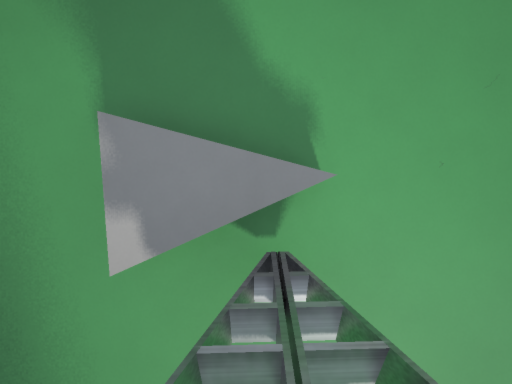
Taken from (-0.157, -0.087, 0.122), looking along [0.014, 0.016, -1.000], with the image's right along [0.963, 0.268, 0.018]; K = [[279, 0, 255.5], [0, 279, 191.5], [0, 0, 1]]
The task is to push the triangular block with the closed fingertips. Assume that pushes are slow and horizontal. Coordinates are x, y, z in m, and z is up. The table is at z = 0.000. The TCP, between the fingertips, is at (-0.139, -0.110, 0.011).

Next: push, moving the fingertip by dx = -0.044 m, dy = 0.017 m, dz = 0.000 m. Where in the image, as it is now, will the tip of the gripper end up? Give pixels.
(182, 189)

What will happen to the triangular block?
It slides along with almost no turn.

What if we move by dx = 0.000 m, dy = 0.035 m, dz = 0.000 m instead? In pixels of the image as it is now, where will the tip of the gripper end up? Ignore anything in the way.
(300, 176)

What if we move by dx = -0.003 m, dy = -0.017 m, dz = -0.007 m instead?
(258, 295)
